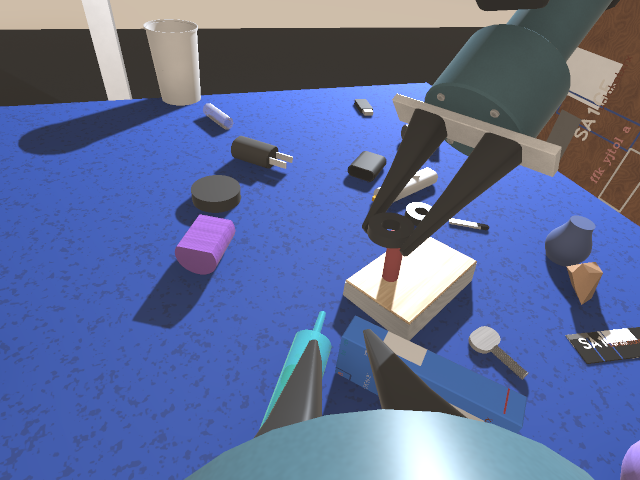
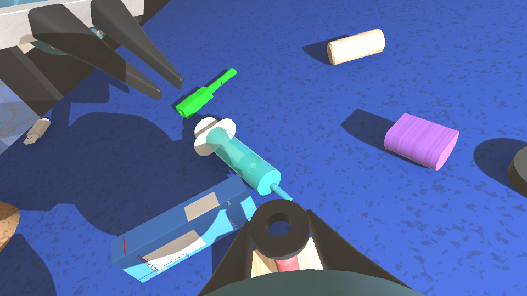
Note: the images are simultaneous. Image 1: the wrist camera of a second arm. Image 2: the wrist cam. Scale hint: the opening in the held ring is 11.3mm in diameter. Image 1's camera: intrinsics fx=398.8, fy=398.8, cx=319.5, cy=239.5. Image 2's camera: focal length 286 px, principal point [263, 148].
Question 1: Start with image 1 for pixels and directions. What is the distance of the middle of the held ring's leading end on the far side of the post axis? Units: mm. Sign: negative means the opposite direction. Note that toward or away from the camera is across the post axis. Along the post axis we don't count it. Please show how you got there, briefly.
Image 1: leading end at [389, 234], post at [398, 232]
Image 2: leading end at [280, 231], post at [284, 251]
Let g be the gap along the axis, d the offset away from image 1's camera, and s the offset to the right in image 1
s ≈ -4.7 mm
In image 1 it looks -2.1 mm out along the axis: 0.81 g + 0.58 d + 0.01 s = -2.1
In image 2 it looks 8.6 mm out along the axis: 0.42 g - 0.8 d - 0.43 s = 8.6
Solving: g = 2.4 mm, d = -6.9 mm
Answer: -6.9
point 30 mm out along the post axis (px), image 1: [406, 189]
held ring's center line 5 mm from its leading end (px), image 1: [390, 228]
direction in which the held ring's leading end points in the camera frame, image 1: [-0.03, 0.79, 0.61]
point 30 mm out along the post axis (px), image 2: [274, 216]
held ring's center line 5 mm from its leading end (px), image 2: [279, 226]
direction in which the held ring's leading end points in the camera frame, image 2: [0.17, 0.69, 0.70]
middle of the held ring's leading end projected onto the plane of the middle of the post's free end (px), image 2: [281, 234]
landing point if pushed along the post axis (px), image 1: [389, 238]
